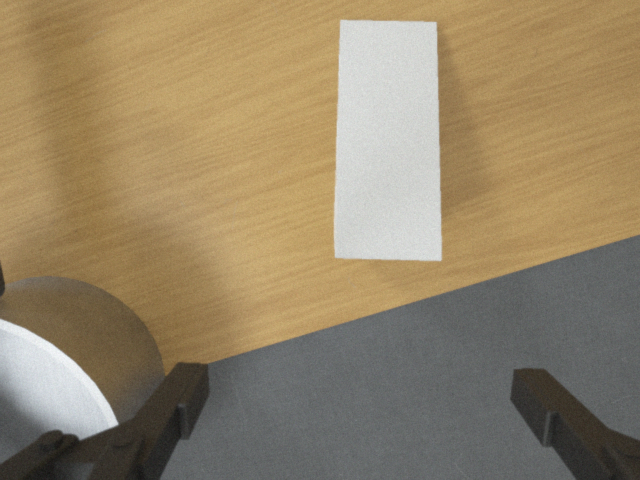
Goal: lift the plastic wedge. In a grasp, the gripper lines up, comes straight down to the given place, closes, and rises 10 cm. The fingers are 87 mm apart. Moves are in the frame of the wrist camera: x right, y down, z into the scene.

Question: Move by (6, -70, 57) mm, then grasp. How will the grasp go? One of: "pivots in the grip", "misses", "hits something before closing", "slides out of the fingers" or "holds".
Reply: holds
